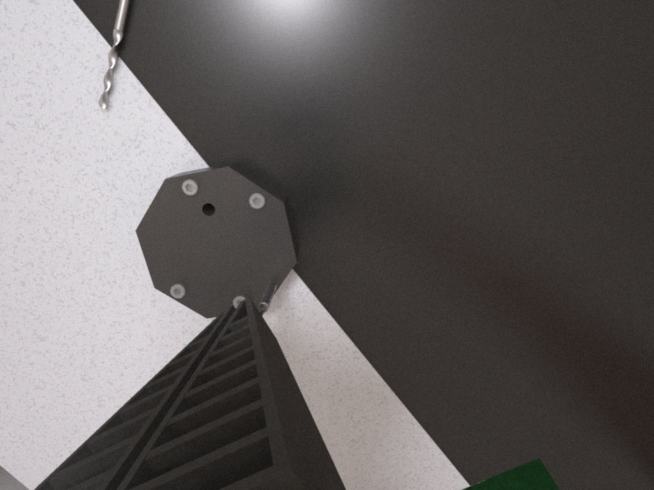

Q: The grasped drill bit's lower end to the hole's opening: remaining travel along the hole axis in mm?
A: 2.0 mm
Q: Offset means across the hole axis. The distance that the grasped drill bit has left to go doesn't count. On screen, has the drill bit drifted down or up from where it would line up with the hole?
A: Down
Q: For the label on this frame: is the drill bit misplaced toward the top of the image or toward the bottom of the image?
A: Bottom
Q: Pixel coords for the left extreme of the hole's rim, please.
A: (202, 209)
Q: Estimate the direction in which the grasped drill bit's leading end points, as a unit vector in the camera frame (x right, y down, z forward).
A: [0.03, -0.27, 0.96]
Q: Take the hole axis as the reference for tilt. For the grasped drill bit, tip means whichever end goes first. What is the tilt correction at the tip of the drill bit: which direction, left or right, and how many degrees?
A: Left, 2°
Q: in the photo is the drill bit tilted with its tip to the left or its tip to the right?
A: right
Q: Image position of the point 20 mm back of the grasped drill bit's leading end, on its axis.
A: (266, 301)
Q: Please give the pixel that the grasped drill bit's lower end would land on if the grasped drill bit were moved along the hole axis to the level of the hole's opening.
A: (274, 281)
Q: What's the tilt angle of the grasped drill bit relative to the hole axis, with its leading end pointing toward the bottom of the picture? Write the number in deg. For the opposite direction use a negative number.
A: 1
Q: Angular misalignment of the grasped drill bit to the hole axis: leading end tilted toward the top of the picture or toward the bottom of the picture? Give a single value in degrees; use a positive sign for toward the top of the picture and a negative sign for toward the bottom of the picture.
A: -1
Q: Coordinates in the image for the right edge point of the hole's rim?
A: (215, 209)
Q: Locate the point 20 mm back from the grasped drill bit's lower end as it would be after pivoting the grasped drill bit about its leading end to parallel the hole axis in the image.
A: (267, 302)
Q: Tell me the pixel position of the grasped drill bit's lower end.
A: (273, 282)
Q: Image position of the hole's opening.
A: (208, 209)
